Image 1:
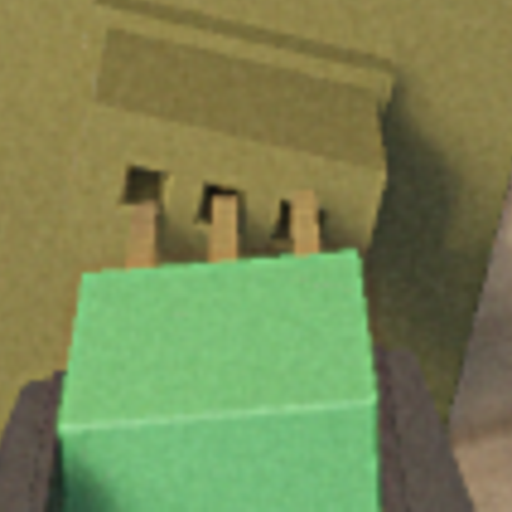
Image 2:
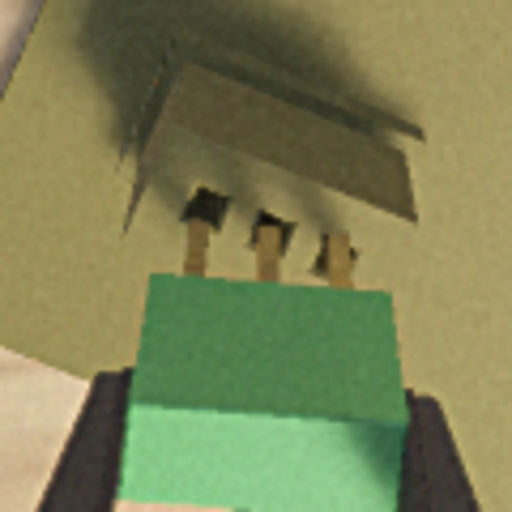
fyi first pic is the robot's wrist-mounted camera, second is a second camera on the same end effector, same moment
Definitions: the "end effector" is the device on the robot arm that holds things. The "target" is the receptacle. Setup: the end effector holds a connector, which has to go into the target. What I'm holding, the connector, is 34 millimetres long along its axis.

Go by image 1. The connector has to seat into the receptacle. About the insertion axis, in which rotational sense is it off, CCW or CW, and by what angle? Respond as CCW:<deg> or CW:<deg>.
CCW:17
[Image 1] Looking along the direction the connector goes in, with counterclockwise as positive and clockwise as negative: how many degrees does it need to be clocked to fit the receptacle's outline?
-17°
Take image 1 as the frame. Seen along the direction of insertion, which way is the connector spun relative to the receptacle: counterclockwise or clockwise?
It's spun counterclockwise.
